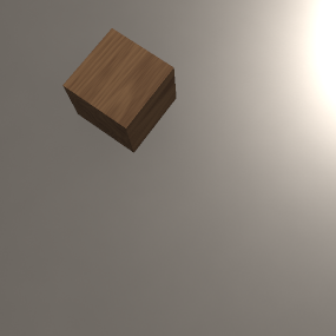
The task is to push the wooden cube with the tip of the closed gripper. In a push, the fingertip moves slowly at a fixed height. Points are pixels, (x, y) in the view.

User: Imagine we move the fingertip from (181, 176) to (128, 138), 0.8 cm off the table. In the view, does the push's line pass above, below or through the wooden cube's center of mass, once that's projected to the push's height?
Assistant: Below it

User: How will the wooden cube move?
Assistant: It slides, and turns clockwise by about 25° (seen from above).
